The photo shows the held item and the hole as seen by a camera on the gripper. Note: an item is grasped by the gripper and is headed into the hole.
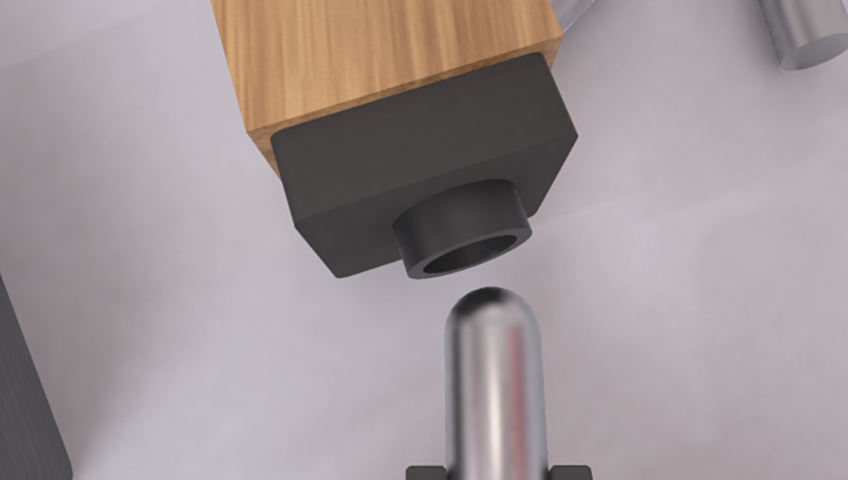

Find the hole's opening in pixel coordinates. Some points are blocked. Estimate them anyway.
(470, 255)
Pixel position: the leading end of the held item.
(490, 288)
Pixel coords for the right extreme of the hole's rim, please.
(517, 238)
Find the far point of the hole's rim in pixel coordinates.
(473, 263)
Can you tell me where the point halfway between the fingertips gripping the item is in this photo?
(496, 472)
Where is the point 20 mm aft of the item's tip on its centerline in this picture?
(494, 398)
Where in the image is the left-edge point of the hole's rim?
(423, 271)
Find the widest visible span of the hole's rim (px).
100
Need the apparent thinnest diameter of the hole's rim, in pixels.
20
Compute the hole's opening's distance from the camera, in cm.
11.2 cm
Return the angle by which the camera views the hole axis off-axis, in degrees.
78
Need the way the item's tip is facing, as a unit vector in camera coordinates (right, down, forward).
[0.00, -0.97, 0.26]
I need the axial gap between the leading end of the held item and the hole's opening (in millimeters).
7
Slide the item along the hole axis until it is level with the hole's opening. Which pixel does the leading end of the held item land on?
(477, 252)
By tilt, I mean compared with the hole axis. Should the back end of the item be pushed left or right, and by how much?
Right, 18°
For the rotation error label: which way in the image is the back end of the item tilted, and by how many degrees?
Left, 18°
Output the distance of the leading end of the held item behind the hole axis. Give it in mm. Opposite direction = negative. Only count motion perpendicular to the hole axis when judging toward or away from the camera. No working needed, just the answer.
0
